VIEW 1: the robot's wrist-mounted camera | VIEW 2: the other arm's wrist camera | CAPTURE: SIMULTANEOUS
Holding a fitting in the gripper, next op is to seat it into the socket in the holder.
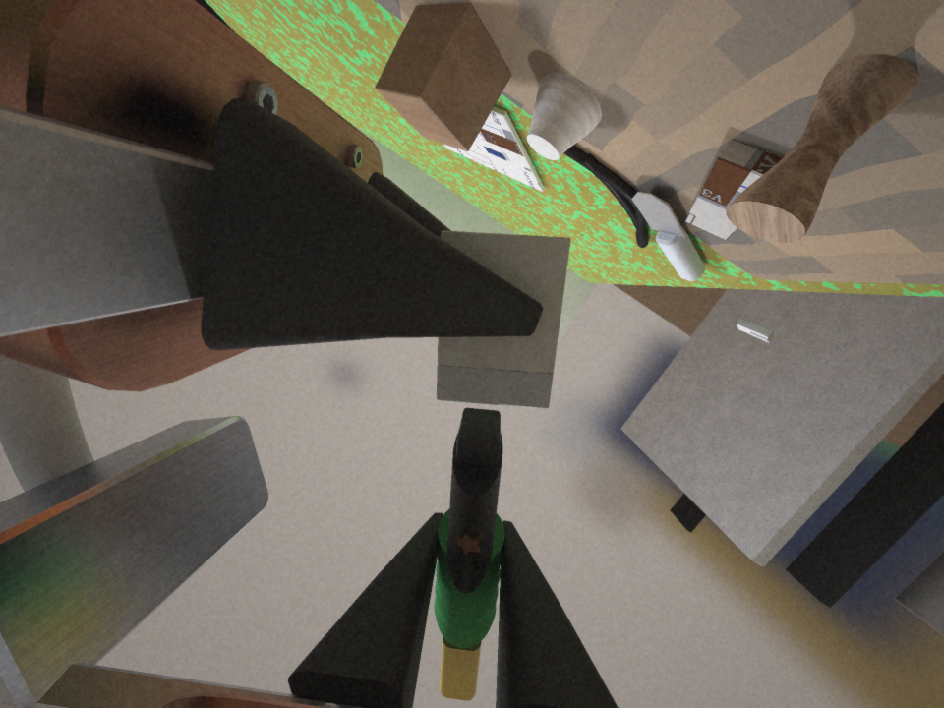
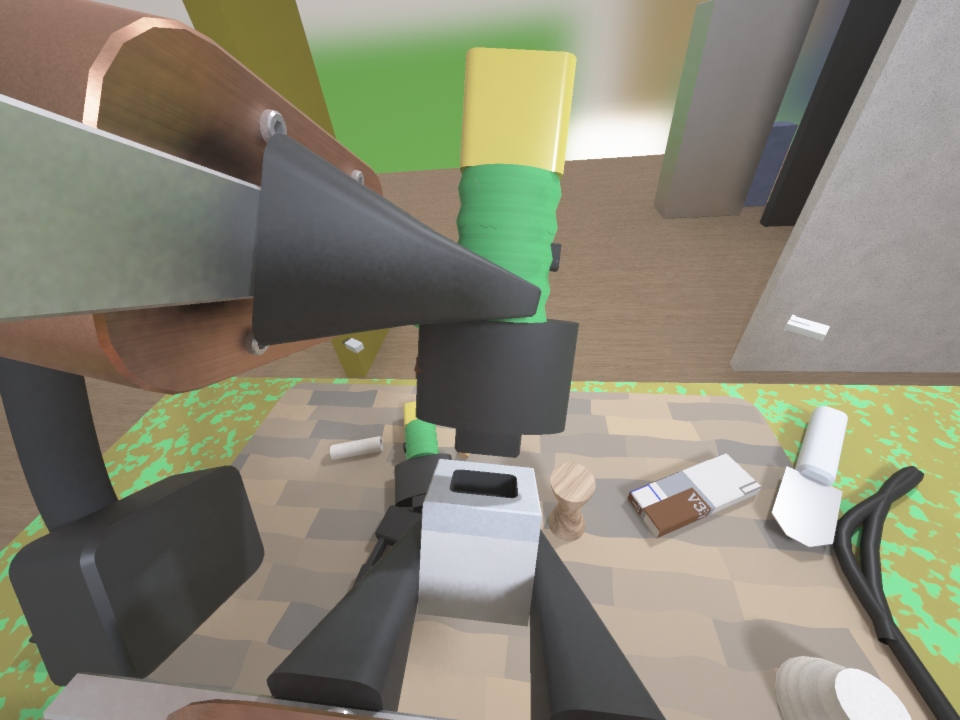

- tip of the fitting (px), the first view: (480, 422)
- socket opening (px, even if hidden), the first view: (493, 379)
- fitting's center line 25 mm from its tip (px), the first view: (473, 511)
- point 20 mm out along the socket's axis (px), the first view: (487, 457)
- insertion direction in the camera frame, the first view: [0.05, -0.95, -0.30]
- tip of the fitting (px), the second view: (487, 446)
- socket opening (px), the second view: (484, 482)
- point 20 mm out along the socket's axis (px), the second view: (490, 407)
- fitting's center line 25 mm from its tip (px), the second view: (496, 343)
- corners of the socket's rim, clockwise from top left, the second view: (454, 468), (516, 474), (518, 499), (448, 491)
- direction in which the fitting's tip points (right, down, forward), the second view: [-0.07, 0.97, 0.22]
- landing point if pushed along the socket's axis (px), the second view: (483, 487)
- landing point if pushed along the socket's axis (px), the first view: (483, 378)

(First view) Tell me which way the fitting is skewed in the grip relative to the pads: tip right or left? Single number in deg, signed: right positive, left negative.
-0.7

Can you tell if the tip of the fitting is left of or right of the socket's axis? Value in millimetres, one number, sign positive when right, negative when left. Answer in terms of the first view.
-2

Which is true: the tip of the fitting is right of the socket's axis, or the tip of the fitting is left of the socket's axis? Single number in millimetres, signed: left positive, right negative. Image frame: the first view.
2

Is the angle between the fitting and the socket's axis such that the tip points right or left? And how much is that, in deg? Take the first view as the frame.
0.8° right

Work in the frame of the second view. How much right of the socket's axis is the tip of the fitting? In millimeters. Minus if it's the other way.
0

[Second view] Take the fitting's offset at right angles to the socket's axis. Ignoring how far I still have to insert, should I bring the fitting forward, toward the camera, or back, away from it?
I should bring it back.

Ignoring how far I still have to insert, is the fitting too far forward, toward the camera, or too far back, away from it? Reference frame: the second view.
It's too far forward.
